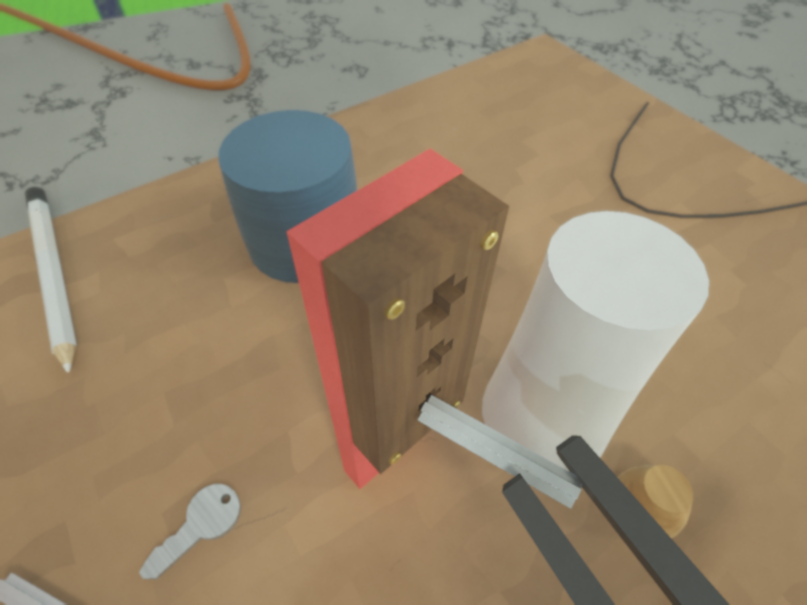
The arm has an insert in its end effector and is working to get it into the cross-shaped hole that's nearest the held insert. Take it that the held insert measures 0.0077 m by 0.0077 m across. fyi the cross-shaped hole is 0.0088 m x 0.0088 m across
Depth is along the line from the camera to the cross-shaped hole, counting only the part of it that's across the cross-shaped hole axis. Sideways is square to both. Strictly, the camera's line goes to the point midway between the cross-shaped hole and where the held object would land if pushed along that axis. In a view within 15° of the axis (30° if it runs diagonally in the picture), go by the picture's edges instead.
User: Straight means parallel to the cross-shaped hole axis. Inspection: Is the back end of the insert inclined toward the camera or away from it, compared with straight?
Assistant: The back end is inclined 4° away from the camera.
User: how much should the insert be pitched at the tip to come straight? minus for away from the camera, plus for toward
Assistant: -4°
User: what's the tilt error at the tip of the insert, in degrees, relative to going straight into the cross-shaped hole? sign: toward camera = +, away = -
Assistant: +4°
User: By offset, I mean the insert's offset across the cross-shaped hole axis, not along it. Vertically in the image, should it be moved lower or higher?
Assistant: Higher
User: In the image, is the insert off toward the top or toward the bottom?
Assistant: Bottom
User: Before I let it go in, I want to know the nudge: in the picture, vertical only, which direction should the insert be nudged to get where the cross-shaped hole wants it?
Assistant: Up
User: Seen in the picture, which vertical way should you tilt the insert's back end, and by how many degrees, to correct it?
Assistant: Down, 15°
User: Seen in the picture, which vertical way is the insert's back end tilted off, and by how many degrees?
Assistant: Up, 15°
